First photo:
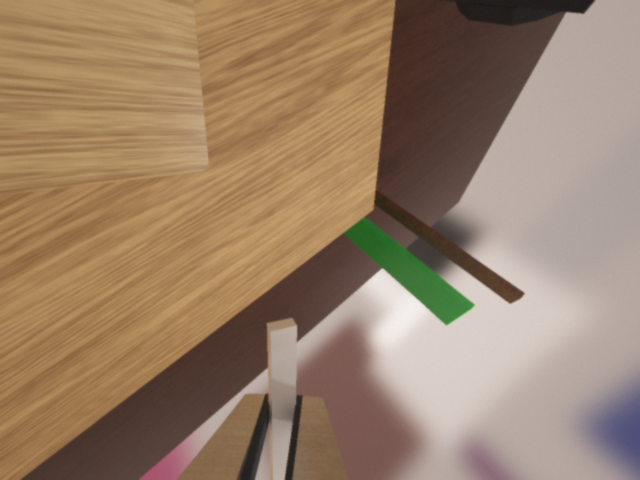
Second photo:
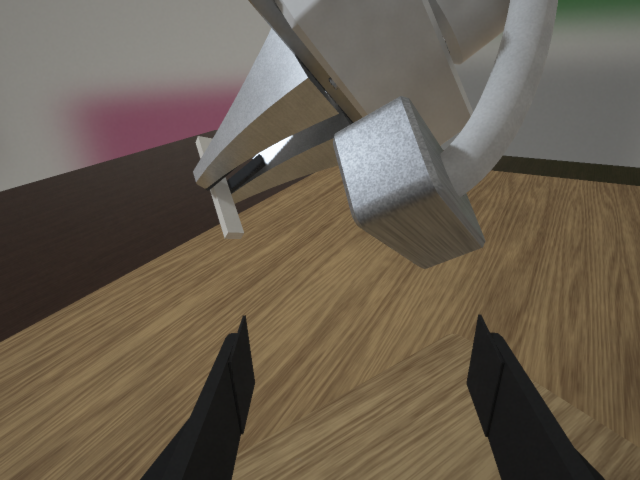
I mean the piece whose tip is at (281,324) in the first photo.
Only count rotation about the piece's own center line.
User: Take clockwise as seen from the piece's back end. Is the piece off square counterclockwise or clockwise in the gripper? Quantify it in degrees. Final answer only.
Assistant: 26° clockwise
